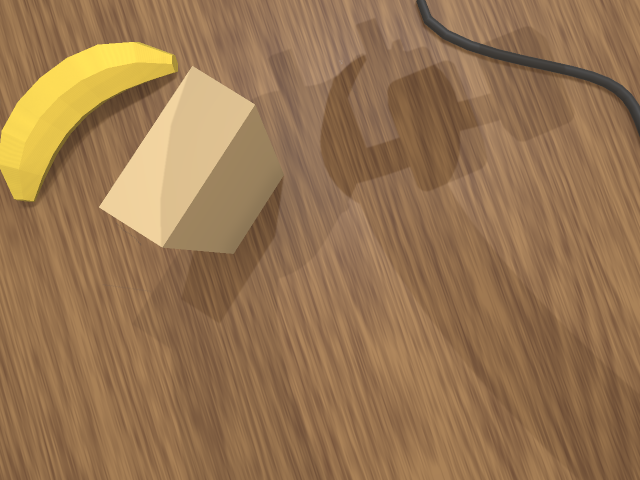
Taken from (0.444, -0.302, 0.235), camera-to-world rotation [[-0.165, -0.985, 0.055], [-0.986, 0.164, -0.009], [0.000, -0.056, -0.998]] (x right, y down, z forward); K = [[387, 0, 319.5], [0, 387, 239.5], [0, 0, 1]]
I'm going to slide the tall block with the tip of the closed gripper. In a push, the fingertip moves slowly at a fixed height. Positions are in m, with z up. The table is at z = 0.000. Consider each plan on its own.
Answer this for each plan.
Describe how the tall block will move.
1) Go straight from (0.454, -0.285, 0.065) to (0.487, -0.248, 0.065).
It starts to tip over.
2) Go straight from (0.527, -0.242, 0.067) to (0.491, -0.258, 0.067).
It starts to tip over.
